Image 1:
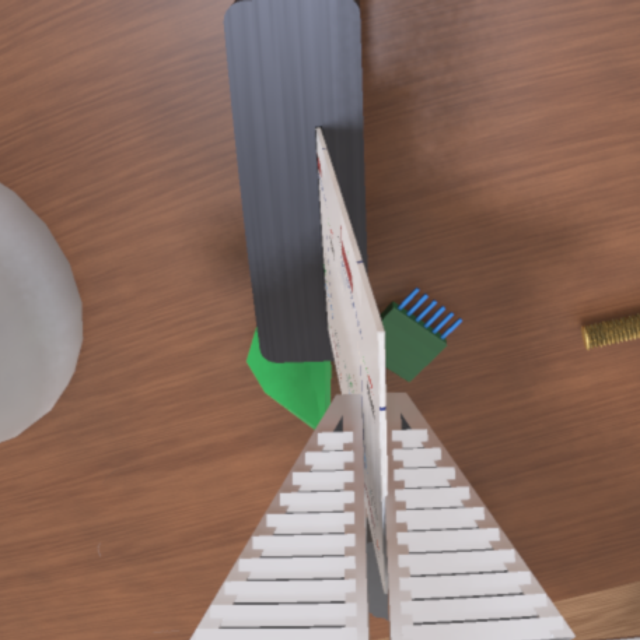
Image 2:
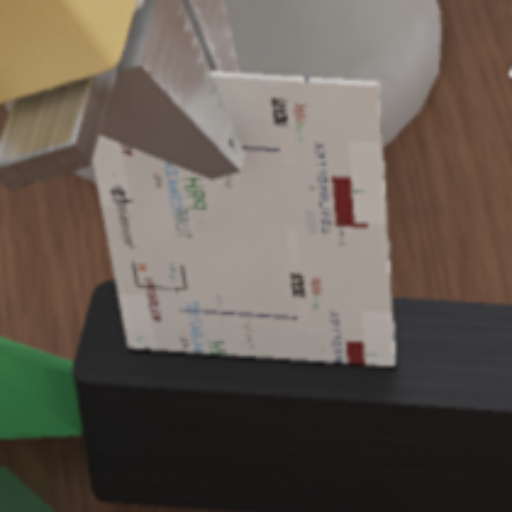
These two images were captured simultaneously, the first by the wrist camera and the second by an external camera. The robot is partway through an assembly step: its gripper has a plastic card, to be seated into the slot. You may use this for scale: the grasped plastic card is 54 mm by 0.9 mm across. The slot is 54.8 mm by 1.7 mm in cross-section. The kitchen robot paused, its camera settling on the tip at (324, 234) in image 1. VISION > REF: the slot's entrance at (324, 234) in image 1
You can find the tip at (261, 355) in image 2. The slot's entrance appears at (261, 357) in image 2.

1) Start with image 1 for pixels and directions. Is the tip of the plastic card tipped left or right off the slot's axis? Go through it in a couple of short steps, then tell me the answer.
Tip at (324, 234)
50 mm back along its center line: (352, 350)
If it were straight, that would be at (316, 354)
The difference has a component of 35.7 px right
At about 5.4 px/mm, that's 35.7 / 5.4 = 6.6 mm
Its rear end leans asin(6.6 / 50) = 8° that way, so its tip points left
=> Left

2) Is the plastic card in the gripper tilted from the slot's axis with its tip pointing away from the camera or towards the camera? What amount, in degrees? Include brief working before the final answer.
Tip at (324, 234)
50 mm back along its center line: (352, 350)
If it were straight, that would be at (316, 354)
The difference has a component of 4.9 px towards the camera
At about 4.42 px/mm, that's 4.9 / 4.42 = 1.1 mm
Its rear end leans asin(1.1 / 50) = 1° that way, so its tip points away from the camera
=> 1 degree away

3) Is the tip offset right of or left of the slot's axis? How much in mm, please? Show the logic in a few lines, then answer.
Tip at (324, 234), slot at (324, 234)
Gap along the axis ≈ 0.4 mm
Pushed straight in, it lands at (324, 234)
Its miss has a component of 0.5 px left
Scale that way ≈ 4.19 px/mm
Offset = 0.5 / 4.19 = 0.1 mm
=> 0.1 mm left

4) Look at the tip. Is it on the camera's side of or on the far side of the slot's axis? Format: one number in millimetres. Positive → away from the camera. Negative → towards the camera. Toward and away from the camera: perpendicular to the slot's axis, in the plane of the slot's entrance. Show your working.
Image 1: tip at (324, 234), slot at (324, 234)
Image 2: tip at (261, 355), slot at (261, 357)
Let g be the gap along the axis, d the offset away from image 1's camera, and s the offset to the right in image 1
s ≈ -0.1 mm
In image 1 it looks 0.1 mm out along the axis: 0.44 g + 0.9 d = 0.1
In image 2 it looks 0.3 mm out along the axis: 0.68 g + 0.24 d - 0.69 s = 0.3
Solving: g = 0.4 mm, d = -0.1 mm
=> -0.1
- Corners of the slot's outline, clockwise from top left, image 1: (314, 129), (322, 128), (333, 327), (327, 327)
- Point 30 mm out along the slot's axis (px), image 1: (320, 298)
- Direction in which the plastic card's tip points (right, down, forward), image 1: [-0.17, -0.60, 0.78]
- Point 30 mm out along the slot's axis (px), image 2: (252, 251)
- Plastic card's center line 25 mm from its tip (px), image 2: (252, 281)
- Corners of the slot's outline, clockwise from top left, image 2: (131, 345), (394, 363), (393, 369), (129, 351)
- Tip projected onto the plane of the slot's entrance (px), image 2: (261, 356)
